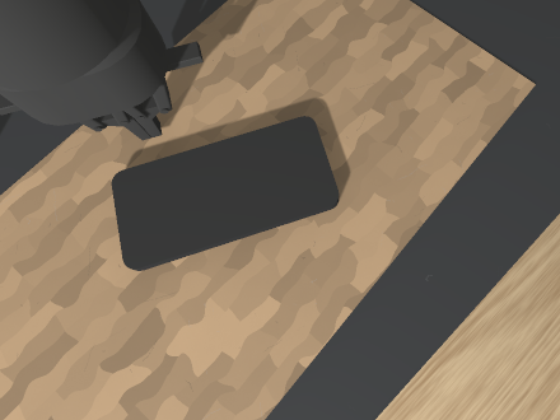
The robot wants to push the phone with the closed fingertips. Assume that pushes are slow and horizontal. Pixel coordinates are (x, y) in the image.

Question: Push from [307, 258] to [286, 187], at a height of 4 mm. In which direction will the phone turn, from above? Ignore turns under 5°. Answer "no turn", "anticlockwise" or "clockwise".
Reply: anticlockwise
